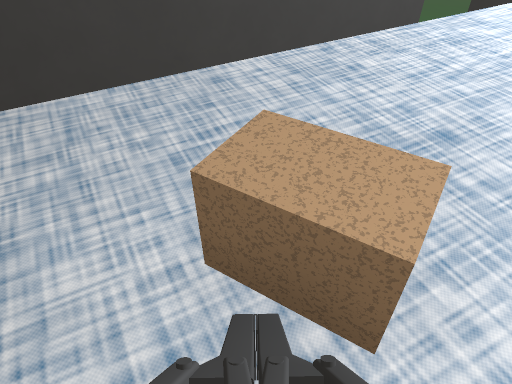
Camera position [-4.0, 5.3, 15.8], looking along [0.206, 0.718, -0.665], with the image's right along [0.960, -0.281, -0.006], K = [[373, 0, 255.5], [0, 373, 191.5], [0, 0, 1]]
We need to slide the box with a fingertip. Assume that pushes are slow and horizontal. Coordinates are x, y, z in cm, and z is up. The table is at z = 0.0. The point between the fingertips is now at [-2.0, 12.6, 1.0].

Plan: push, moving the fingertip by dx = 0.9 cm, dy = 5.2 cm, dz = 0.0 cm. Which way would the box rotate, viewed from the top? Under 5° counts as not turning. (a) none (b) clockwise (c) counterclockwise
b
